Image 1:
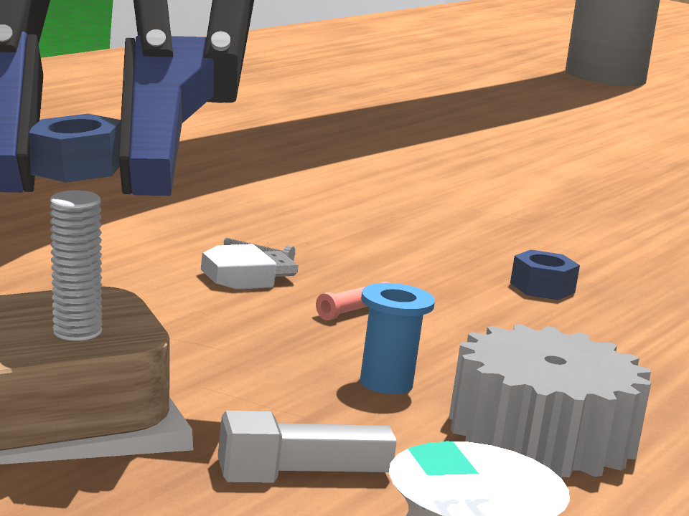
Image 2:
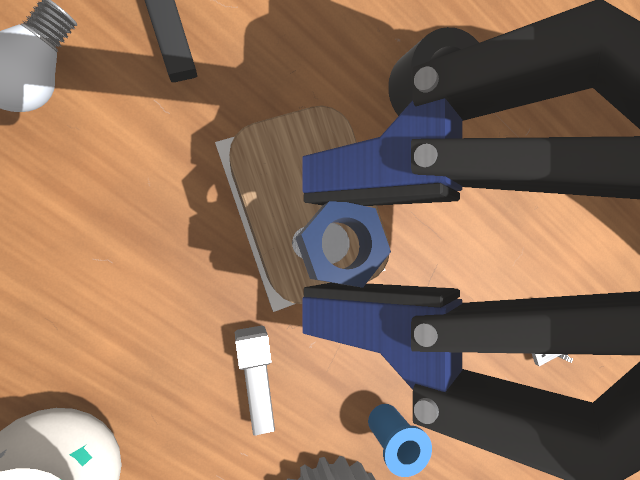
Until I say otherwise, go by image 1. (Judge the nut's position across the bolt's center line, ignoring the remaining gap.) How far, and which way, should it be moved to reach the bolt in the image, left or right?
0.8 mm left
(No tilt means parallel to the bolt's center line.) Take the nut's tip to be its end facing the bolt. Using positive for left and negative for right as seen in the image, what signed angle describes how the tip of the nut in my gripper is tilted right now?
-3.9°
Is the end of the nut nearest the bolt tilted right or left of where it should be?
right
